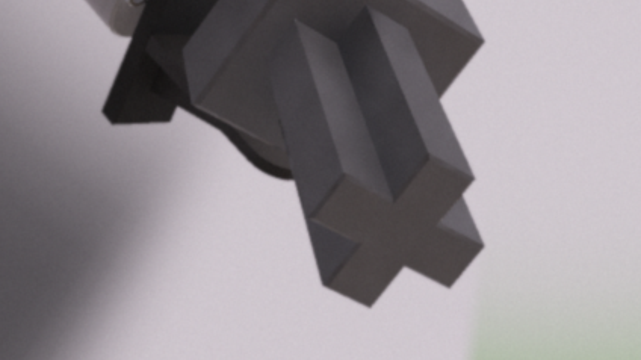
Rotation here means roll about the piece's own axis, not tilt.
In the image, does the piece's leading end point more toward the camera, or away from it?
toward
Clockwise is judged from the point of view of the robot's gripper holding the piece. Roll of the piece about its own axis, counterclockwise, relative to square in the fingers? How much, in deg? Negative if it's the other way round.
13
